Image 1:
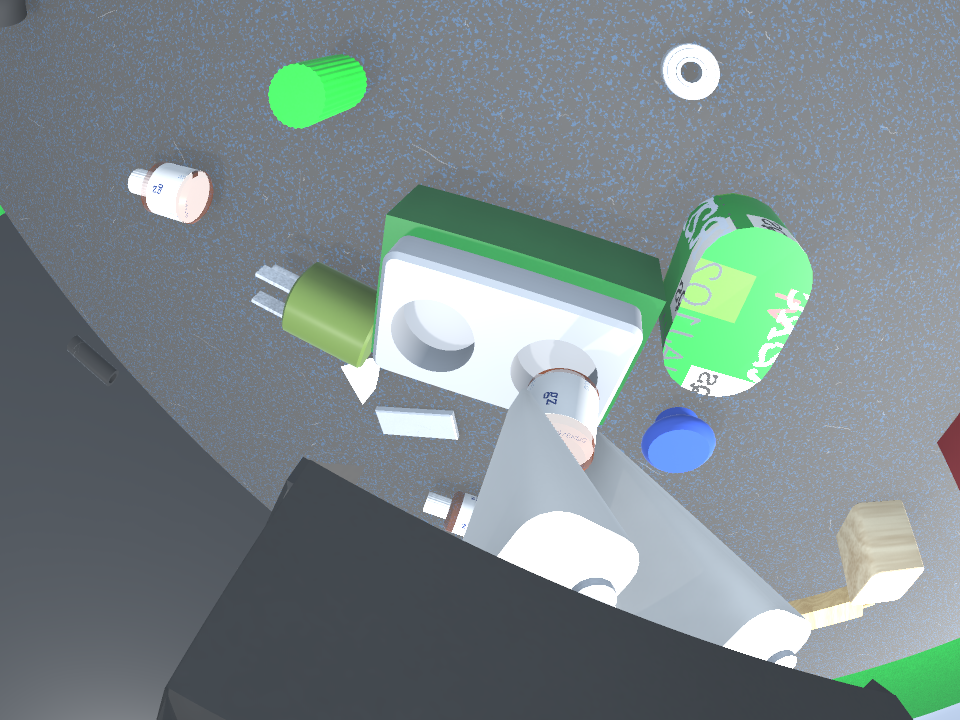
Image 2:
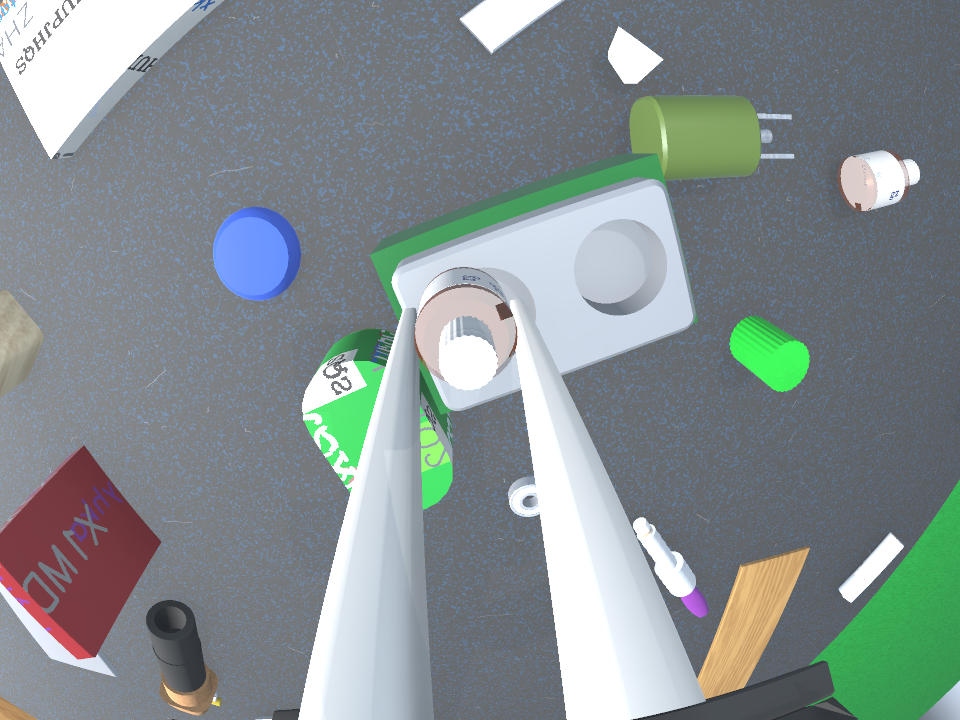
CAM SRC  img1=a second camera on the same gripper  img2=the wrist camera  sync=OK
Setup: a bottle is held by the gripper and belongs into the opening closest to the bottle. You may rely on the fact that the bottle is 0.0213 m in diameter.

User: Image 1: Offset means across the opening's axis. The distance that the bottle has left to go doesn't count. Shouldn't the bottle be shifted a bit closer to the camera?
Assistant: Yes
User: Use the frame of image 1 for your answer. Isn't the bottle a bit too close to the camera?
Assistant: No
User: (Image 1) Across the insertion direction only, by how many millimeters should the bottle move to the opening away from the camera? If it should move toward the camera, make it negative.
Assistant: -5.2 mm
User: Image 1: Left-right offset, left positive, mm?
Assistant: -3.6 mm
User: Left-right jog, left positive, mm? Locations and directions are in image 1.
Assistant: 3.6 mm
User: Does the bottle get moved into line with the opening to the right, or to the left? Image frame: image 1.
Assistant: left
